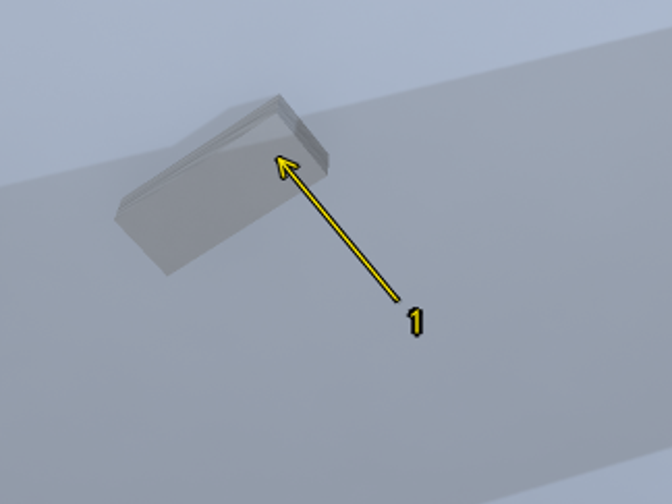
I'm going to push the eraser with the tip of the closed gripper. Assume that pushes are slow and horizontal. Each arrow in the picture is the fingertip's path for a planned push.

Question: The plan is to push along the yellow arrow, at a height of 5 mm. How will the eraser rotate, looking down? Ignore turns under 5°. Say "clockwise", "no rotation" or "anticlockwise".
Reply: anticlockwise
